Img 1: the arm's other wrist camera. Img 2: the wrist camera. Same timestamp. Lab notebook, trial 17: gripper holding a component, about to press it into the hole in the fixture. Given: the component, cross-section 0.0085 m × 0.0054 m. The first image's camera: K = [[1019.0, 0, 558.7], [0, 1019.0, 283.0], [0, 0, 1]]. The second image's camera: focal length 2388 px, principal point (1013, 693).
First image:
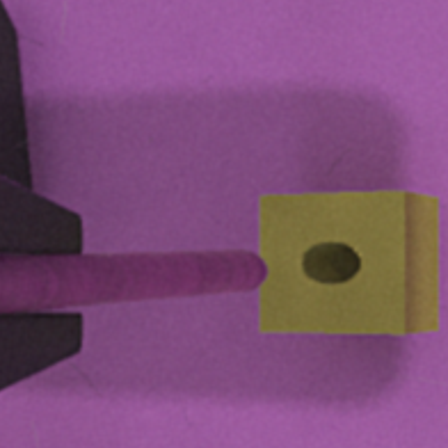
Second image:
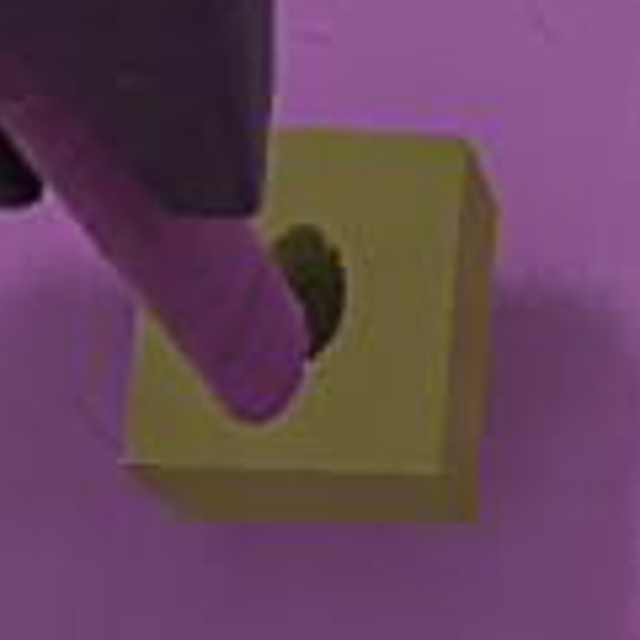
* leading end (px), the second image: (258, 351)

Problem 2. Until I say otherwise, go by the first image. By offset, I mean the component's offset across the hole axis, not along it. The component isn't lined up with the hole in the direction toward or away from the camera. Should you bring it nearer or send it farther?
Nearer

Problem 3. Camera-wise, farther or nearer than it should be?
Farther
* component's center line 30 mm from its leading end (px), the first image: (47, 281)
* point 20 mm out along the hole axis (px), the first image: (238, 259)
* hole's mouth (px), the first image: (330, 263)

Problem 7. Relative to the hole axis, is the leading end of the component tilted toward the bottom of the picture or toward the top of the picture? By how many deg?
up, 2.8°

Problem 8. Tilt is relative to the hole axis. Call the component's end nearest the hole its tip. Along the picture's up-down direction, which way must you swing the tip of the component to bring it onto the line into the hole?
Downward
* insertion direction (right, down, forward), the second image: [-0.03, 0.22, 0.97]
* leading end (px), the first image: (239, 270)
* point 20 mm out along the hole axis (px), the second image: (193, 146)

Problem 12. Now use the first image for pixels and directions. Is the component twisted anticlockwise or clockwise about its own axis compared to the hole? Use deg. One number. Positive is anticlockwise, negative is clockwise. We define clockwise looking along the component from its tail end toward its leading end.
0.0
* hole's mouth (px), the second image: (296, 295)
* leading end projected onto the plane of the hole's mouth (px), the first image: (283, 271)
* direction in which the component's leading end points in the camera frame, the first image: [0.33, -0.05, 0.94]
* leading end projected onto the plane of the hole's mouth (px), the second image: (304, 411)
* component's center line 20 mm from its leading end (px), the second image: (158, 206)
